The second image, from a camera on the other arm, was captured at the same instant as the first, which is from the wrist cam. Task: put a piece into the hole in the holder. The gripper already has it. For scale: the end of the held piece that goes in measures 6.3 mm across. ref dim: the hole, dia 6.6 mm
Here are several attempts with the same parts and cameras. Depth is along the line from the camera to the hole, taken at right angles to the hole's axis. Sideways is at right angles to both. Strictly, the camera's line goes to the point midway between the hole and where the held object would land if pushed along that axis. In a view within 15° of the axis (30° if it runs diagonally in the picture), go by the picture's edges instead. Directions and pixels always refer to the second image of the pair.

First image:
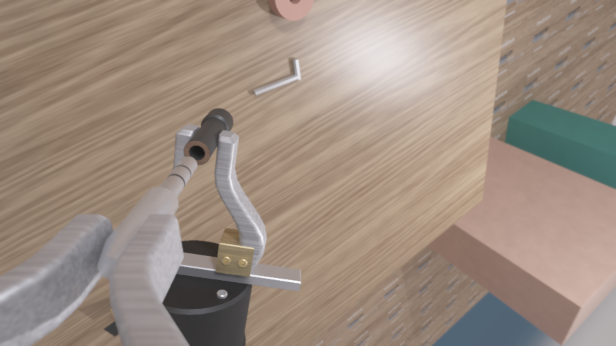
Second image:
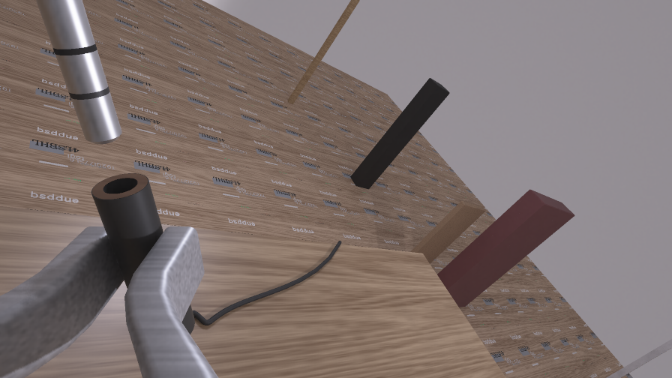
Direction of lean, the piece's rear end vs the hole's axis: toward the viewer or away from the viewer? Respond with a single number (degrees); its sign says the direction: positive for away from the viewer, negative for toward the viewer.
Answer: 0.0
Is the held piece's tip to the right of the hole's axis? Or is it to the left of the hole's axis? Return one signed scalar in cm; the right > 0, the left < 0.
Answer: 0.00
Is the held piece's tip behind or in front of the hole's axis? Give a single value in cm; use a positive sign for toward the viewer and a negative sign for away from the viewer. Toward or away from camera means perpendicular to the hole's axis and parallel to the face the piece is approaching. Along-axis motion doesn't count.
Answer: 0.00
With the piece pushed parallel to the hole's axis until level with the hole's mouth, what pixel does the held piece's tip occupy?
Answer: (120, 185)

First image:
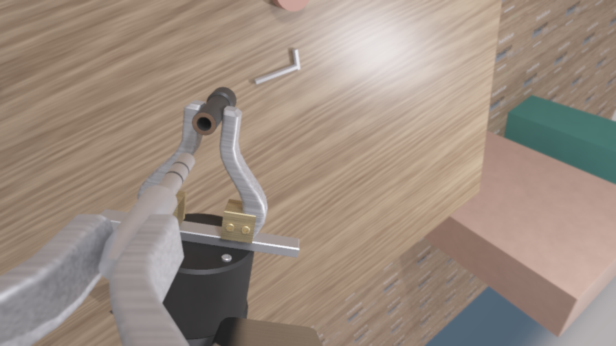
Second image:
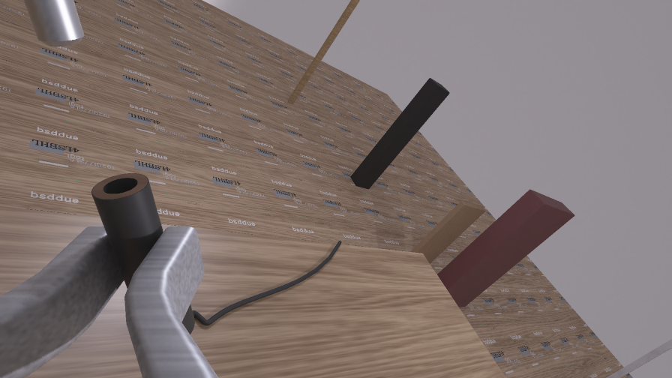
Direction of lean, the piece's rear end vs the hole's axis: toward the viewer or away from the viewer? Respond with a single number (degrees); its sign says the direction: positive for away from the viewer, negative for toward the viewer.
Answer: -1.5
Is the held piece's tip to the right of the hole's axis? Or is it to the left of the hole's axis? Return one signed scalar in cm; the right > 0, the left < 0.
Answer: -0.14
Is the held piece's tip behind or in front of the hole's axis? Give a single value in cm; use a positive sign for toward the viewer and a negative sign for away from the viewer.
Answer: 0.43
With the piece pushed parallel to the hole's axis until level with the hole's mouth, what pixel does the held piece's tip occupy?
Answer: (116, 197)

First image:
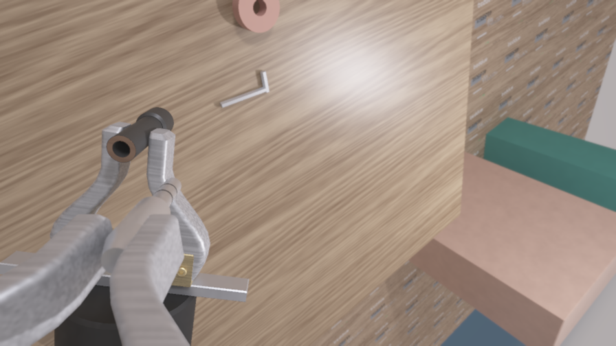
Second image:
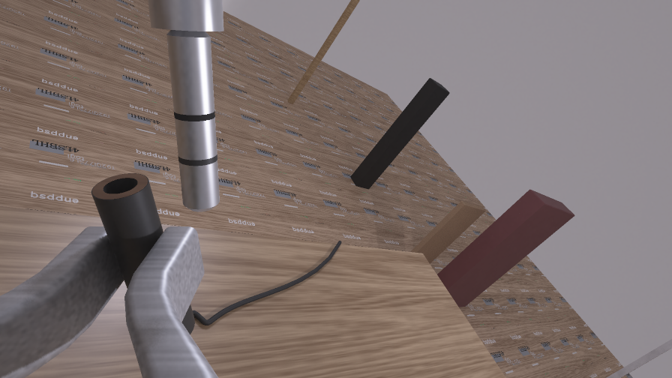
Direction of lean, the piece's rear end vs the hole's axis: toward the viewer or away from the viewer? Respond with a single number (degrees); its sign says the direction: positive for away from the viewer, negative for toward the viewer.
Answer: 5.0
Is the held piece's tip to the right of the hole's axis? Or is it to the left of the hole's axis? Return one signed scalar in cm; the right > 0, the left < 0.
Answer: 1.29
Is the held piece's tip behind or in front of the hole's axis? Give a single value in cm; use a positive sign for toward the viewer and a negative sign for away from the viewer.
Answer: 1.87
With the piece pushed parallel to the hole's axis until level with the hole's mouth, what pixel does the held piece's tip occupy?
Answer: (203, 214)
